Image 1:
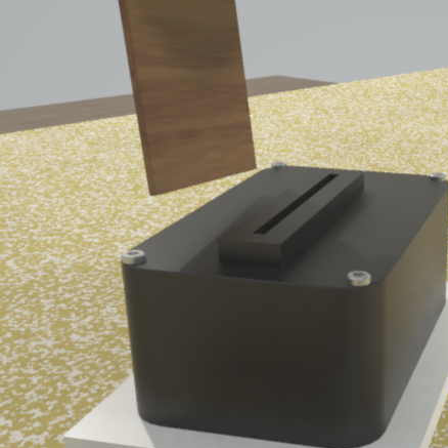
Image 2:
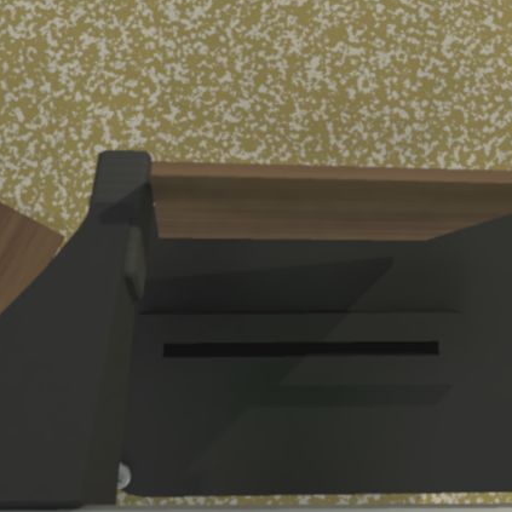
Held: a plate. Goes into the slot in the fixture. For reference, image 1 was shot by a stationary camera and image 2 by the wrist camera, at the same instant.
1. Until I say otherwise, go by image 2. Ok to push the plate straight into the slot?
No. Swing the plate's back end 7° left and 8° toward the bottom of the picture, pivoting on its leading end. Shift the plate 1.6 mm right and 27.2 mm toward the bottom of the picture. Then guide it straight in.

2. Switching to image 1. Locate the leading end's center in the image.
(209, 181)

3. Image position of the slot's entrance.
(301, 200)

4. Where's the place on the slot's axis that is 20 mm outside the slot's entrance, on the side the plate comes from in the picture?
(299, 130)

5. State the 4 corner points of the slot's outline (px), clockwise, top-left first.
(252, 233), (329, 173), (339, 174), (264, 234)

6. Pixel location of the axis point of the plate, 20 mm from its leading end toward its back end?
(199, 110)

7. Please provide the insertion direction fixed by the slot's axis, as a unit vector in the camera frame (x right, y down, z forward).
[-0.02, 0.93, 0.38]

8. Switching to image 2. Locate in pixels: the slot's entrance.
(301, 349)

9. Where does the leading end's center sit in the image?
(295, 234)

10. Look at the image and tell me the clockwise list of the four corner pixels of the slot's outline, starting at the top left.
(163, 343), (438, 340), (439, 355), (162, 357)

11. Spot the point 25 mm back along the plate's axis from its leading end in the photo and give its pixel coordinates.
(316, 220)

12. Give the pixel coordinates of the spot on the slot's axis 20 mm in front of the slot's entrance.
(308, 367)

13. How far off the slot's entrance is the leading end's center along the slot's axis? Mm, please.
4.1 mm

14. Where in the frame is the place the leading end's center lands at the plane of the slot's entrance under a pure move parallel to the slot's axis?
(294, 234)

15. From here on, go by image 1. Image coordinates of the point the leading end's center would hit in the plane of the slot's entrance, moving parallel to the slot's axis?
(210, 194)
